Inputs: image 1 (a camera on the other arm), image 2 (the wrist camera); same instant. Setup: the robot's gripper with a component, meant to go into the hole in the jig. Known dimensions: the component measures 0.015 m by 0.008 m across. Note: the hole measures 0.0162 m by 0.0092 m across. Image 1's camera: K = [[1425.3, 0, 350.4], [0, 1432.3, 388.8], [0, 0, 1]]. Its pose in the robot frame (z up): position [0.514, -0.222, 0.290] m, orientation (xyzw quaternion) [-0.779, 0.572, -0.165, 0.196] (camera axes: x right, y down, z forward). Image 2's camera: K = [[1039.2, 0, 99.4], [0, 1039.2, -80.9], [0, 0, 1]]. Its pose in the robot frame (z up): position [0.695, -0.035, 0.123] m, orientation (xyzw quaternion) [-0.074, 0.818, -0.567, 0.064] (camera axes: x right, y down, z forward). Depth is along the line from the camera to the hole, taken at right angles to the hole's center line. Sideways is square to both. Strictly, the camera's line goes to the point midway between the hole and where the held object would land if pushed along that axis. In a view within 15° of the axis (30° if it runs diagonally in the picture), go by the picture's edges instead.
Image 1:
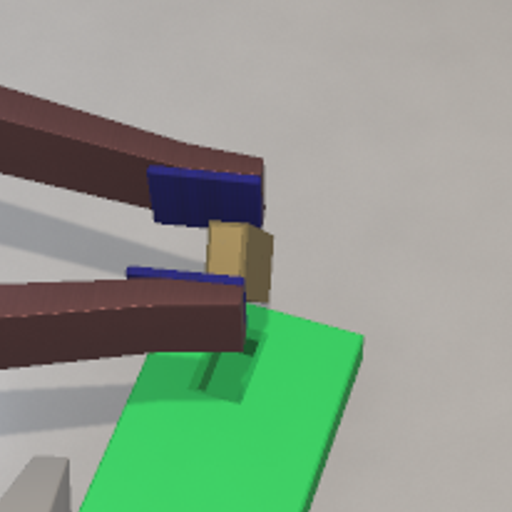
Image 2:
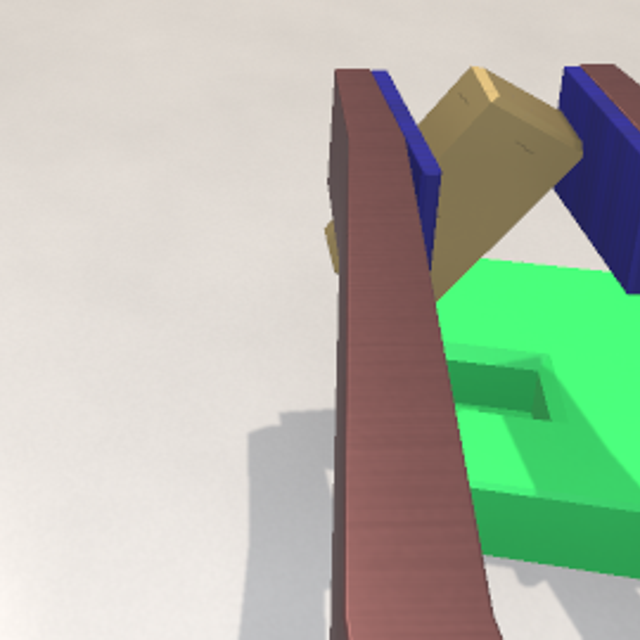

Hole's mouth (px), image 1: [228, 361]
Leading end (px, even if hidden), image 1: [254, 268]
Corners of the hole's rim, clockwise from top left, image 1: [221, 326], [259, 337], [235, 396], [197, 385]
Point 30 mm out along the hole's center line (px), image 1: [222, 287]
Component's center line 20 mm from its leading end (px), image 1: [237, 263]
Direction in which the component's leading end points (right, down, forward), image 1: [0.11, -0.03, 0.99]
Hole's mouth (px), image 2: [484, 378]
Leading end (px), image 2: [369, 275]
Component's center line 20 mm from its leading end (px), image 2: [462, 177]
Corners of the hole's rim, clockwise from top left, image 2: [421, 346], [539, 361], [552, 411], [427, 395]
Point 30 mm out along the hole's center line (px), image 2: [509, 196]
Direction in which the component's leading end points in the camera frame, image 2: [-0.51, 0.77, 0.38]
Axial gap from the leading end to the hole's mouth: 14 mm
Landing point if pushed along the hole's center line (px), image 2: [362, 357]
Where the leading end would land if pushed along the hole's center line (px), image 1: [256, 303]
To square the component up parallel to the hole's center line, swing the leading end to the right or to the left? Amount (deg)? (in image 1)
Left, 11°
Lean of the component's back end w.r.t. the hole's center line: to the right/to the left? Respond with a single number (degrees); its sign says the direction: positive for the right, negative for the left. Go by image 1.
-11
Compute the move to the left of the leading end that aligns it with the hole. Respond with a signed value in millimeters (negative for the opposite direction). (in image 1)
7
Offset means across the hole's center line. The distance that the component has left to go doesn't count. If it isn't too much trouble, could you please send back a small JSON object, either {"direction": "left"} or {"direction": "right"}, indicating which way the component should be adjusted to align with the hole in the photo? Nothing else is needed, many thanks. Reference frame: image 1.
{"direction": "left"}
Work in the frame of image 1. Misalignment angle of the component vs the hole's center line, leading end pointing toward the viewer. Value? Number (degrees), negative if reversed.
-31
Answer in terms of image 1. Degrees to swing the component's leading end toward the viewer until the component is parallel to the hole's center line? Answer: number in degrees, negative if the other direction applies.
31
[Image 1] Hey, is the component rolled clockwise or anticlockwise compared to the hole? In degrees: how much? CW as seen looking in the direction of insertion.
Anticlockwise, 11°
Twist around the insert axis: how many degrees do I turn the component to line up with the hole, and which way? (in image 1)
11°, clockwise
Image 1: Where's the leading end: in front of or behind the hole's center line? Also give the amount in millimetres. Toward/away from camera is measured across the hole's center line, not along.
Behind, 15 mm
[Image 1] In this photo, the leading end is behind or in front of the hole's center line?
Behind
